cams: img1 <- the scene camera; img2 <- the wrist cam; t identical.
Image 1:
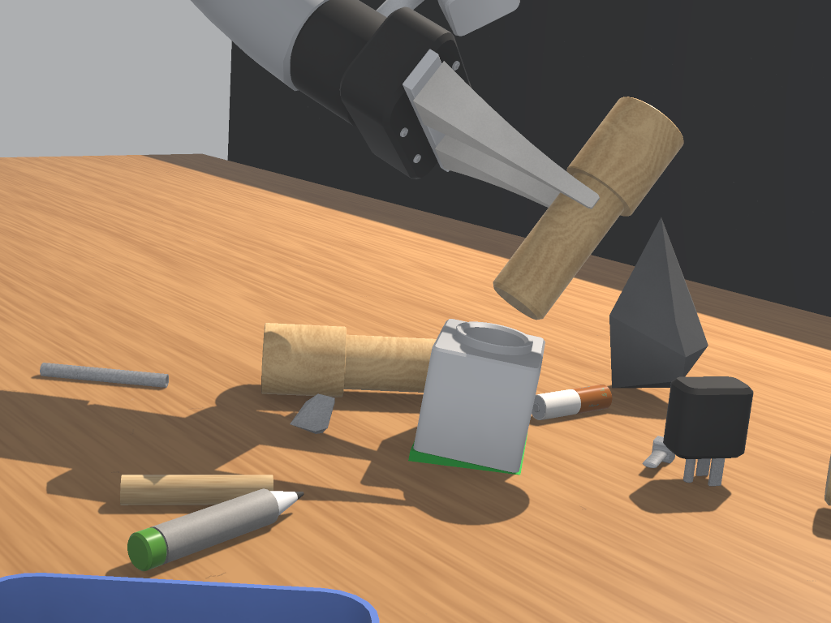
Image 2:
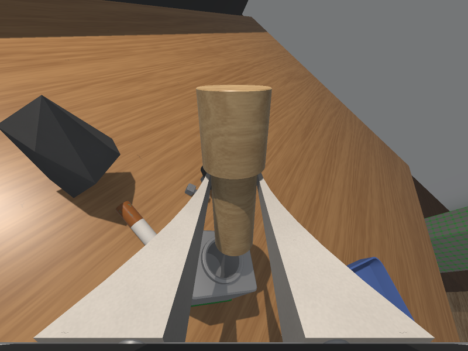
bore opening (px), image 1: (494, 333)
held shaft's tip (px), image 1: (515, 303)
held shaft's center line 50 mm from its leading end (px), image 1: (574, 224)
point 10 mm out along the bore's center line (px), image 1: (498, 314)
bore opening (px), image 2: (224, 257)
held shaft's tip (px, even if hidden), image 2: (234, 241)
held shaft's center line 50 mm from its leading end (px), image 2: (234, 191)
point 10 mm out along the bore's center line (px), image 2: (229, 253)
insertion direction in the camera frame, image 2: [-0.46, 0.58, 0.67]
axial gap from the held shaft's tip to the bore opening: 17.8 mm
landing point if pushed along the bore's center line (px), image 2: (224, 248)
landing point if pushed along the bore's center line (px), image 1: (508, 337)
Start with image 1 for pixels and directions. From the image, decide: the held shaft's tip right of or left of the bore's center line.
right
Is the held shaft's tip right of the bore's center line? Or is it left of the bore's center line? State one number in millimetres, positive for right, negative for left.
7.1
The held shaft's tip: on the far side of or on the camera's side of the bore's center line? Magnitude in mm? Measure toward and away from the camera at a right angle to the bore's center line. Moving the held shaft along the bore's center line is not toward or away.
camera's side, 1.4 mm
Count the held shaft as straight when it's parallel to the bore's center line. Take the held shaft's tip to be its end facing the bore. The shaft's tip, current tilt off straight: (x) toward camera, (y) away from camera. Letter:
x
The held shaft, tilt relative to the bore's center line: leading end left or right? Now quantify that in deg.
left, 25.0°
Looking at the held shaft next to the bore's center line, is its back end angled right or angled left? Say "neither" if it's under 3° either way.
right
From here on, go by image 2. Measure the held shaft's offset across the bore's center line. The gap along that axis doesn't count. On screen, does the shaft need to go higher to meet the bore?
No
